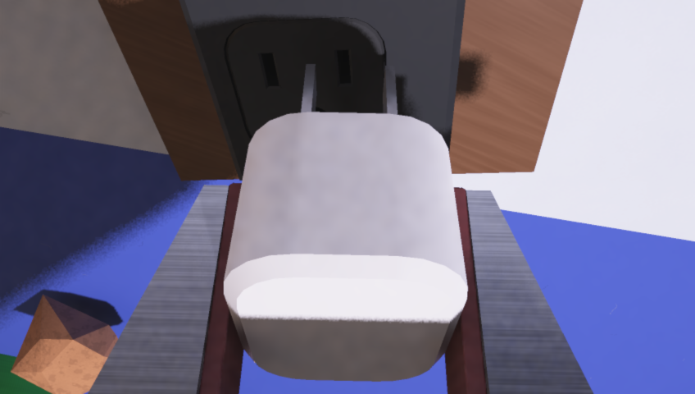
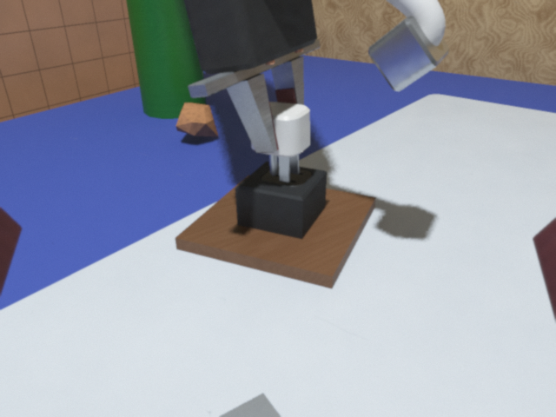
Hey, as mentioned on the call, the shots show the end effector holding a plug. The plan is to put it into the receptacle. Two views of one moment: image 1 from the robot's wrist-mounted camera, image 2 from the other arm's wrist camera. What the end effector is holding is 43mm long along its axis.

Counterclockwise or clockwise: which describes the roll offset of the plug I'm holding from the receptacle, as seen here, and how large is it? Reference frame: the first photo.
Clockwise, 5°.
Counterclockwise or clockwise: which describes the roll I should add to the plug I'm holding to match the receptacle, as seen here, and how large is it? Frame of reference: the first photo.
Counterclockwise, 5°.
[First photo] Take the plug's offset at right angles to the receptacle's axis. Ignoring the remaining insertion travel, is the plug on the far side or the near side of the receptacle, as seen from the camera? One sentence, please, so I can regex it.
It is on the near side.
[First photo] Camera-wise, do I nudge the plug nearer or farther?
farther
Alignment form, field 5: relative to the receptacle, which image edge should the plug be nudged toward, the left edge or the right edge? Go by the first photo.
Left edge
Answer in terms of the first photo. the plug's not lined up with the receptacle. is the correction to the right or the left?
to the left
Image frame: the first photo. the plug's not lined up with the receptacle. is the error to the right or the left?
to the right
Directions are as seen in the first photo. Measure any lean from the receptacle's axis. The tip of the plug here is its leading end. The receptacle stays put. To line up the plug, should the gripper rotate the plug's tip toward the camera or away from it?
Rotate the tip 2° away from the camera.
